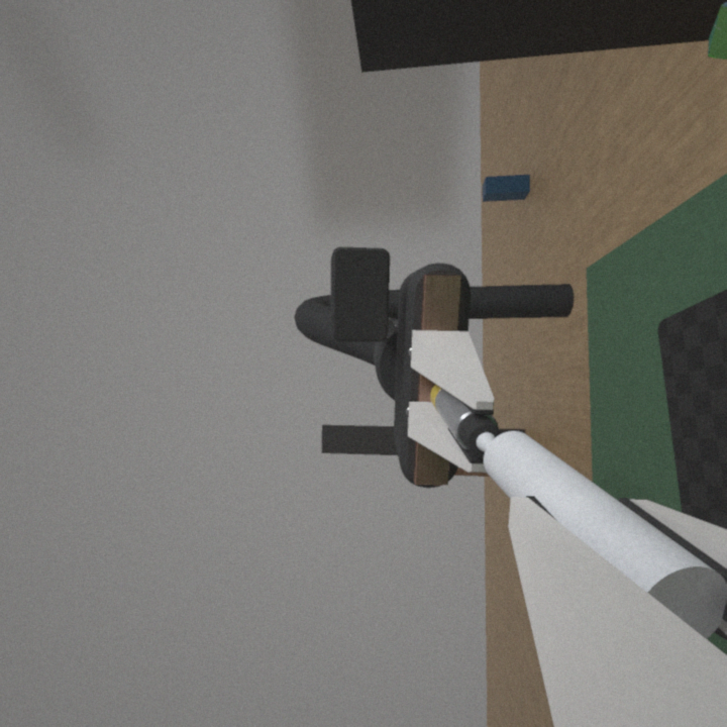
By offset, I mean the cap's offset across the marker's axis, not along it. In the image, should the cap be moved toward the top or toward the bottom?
Bottom

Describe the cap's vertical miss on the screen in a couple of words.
Too far up

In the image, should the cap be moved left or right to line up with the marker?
Left

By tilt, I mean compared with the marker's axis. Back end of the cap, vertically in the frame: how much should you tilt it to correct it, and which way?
3°, up

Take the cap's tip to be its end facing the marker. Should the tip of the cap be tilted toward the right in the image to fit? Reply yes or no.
yes

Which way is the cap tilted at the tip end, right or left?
Left

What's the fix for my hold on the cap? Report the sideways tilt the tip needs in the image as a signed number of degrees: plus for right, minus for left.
7°
